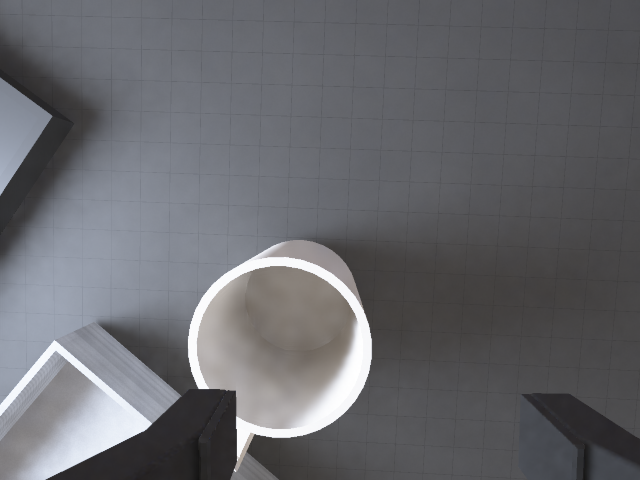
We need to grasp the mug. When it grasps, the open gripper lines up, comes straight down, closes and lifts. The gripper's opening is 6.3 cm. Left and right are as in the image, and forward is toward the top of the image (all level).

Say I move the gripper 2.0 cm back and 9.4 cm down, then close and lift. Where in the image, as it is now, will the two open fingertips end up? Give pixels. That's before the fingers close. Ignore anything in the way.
(284, 359) and (422, 360)

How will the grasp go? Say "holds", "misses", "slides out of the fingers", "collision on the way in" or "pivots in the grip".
holds

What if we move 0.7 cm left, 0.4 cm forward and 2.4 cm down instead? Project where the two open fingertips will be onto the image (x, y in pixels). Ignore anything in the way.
(233, 368) and (456, 371)

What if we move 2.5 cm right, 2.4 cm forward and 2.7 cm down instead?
(345, 296) and (568, 297)

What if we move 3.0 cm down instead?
(260, 373) and (472, 375)

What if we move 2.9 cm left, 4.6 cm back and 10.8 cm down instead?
(232, 399) and (357, 400)

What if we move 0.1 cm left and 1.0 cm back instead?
(235, 465) and (514, 470)

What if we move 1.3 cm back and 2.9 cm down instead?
(260, 418) and (472, 421)

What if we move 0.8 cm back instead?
(238, 459) and (516, 464)
